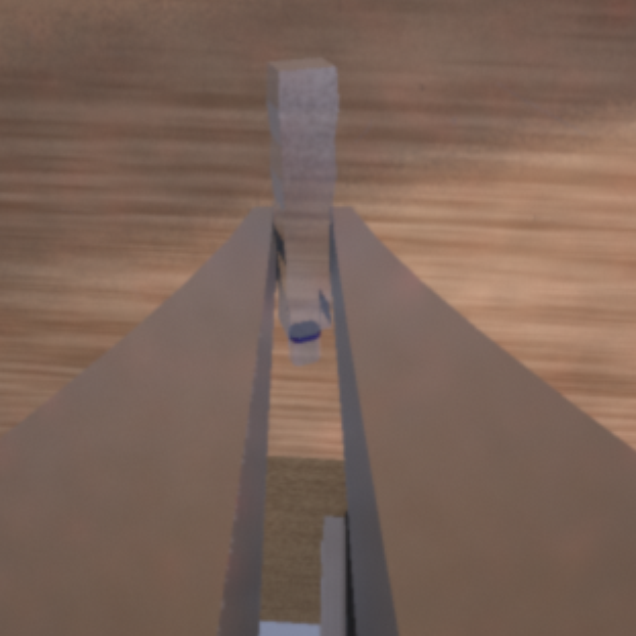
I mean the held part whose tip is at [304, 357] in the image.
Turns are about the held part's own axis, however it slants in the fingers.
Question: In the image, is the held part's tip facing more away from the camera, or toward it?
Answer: away

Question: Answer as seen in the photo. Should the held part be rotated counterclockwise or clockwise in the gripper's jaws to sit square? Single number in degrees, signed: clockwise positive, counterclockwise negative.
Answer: 18
